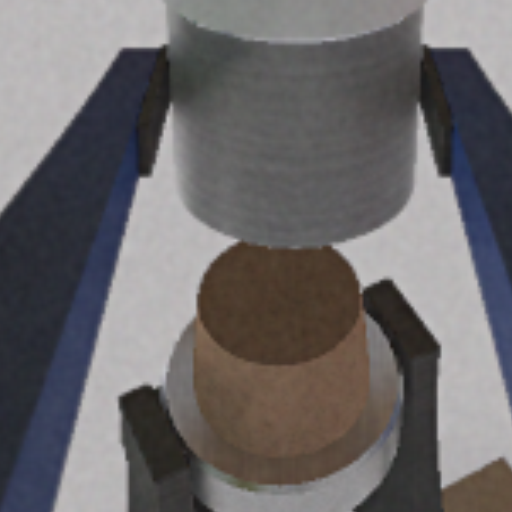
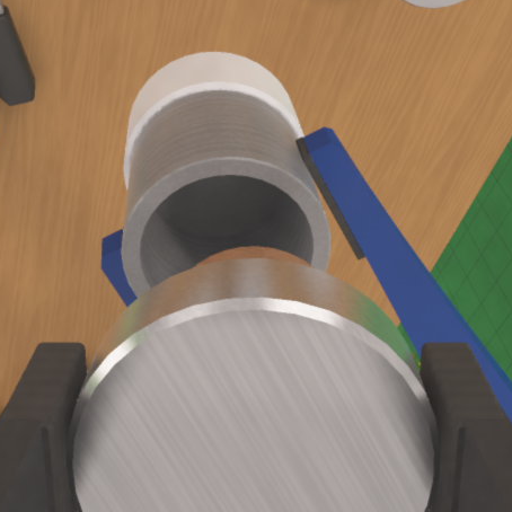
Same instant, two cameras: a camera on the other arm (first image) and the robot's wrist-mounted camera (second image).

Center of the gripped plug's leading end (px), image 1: [279, 295]
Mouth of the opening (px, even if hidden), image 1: [294, 173]
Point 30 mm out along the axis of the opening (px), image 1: [294, 319]
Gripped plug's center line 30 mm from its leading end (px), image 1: [282, 403]
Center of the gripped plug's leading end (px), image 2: [253, 328]
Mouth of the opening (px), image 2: [227, 252]
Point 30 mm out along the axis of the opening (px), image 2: [239, 356]
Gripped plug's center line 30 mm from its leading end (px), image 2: [253, 447]
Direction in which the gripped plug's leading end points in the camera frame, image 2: [0.00, -0.30, 0.96]
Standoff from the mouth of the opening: 24.4 mm
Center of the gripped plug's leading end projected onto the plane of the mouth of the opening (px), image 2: [241, 248]
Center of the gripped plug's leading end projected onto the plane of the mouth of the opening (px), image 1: [278, 175]
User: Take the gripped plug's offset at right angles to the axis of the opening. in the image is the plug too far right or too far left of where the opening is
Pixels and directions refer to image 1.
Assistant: too far left
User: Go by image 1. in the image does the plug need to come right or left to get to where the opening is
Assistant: right
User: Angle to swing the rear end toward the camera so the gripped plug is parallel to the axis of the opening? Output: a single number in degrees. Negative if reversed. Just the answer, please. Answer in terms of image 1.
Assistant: +10
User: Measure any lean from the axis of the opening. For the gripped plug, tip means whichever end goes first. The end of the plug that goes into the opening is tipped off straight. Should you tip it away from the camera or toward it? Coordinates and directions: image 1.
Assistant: away
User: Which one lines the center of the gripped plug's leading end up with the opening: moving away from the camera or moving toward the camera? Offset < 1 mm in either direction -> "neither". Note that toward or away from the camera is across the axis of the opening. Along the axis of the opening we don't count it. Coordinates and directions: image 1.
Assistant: neither
